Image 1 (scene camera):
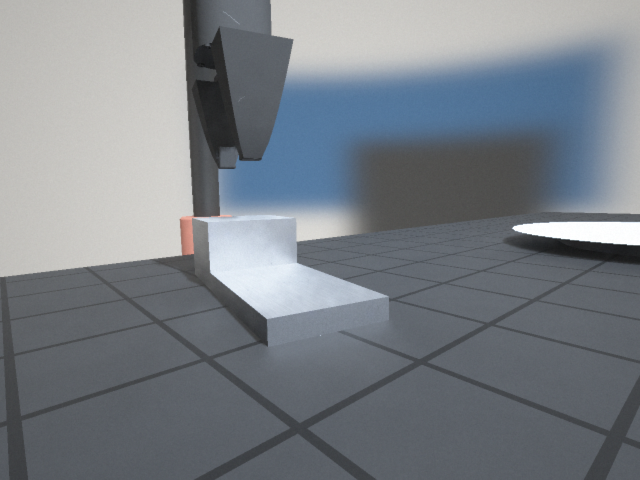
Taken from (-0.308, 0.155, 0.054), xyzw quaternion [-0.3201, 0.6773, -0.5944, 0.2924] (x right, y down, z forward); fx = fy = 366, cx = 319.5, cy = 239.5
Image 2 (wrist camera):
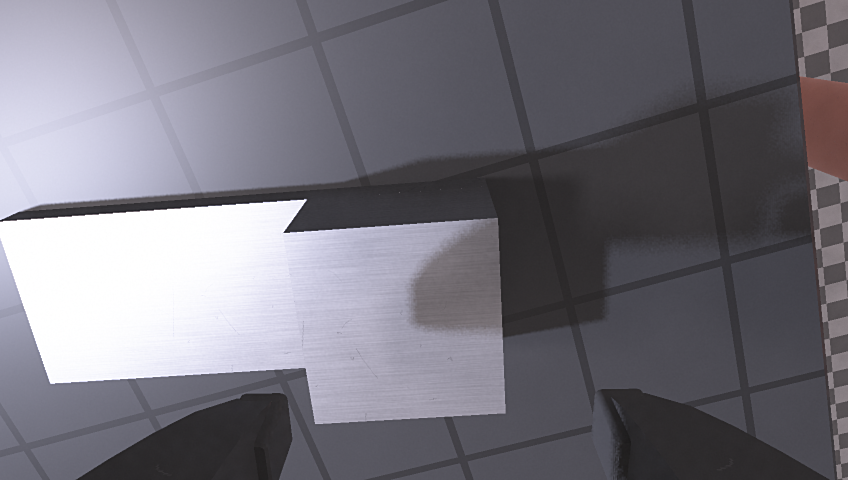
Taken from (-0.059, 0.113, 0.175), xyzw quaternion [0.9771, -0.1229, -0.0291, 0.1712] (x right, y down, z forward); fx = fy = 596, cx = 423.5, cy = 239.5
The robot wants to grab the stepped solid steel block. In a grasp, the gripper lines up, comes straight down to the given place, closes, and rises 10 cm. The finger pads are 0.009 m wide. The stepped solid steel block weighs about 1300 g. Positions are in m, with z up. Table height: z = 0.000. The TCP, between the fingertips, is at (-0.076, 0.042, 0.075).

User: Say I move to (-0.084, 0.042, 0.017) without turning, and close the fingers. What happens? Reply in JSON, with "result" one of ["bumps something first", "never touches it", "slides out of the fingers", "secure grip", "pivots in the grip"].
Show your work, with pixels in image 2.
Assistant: Open fingertips: (310, 299) and (515, 296)
Their height above the table: 0.017 m
Way in: clear.
The fingers overlap it by 0.023 m from their tips.
Width at the pads: 0.051 m
Once gripped, the pads press on it head-on.
Weight: about 1300 g
Center of mass: (326, 293), 0.023 m horizontally from the middle of where it's gripped
The pads can hold that.
Answer: {"result": "secure grip"}
